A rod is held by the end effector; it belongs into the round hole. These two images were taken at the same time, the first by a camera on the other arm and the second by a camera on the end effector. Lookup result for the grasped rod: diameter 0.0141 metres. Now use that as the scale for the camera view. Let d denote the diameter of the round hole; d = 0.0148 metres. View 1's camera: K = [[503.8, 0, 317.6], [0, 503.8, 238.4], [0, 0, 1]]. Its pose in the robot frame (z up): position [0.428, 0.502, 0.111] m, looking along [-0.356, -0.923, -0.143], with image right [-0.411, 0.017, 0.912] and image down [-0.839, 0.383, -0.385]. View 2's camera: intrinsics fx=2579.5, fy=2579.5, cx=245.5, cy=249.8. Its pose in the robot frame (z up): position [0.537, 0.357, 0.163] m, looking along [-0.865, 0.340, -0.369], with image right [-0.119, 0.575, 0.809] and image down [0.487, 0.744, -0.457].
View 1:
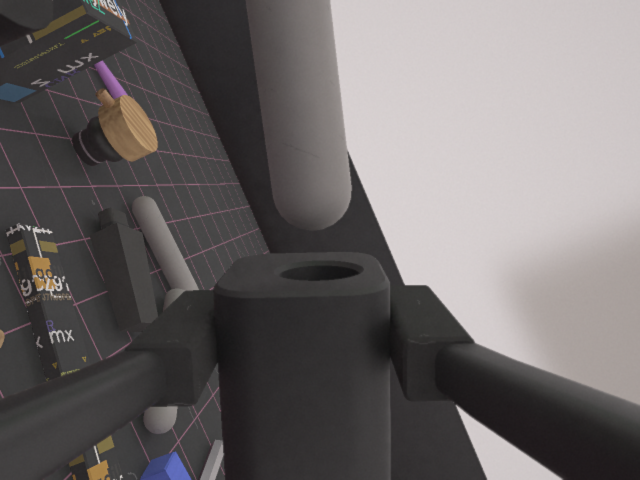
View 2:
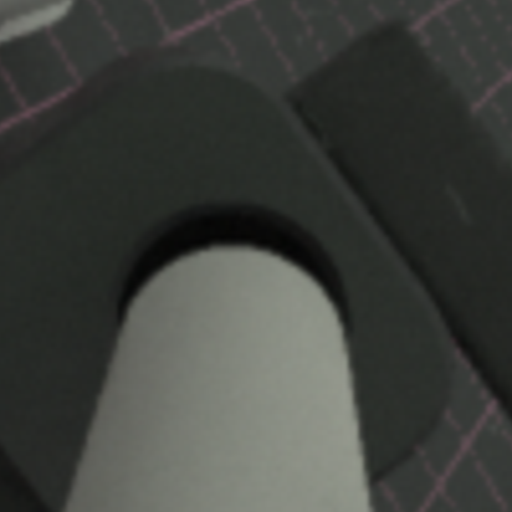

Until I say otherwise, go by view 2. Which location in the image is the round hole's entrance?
(227, 323)
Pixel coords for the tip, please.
(233, 340)
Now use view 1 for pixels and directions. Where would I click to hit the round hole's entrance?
(318, 269)
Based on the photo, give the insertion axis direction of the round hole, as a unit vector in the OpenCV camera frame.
[0.03, 0.99, 0.16]
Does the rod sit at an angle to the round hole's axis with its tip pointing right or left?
Right
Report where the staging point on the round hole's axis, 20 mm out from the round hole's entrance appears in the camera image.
(315, 159)
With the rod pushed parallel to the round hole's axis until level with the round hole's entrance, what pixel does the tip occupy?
(317, 269)
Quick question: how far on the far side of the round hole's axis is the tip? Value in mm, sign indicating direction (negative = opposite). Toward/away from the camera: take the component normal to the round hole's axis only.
0.0
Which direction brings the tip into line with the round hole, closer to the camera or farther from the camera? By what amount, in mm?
0.0 mm
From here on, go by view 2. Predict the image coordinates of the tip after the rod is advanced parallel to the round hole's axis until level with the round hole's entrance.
(226, 325)
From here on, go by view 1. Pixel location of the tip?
(316, 229)
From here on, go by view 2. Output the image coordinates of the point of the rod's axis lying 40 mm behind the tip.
(221, 493)
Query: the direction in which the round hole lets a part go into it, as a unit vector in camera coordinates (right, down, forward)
[-0.07, -0.09, 0.99]
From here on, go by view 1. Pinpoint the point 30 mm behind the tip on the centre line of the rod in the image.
(295, 56)
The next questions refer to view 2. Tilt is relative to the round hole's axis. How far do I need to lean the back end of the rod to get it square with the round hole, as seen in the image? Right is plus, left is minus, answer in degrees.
4°
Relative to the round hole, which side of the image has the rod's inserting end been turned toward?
Right
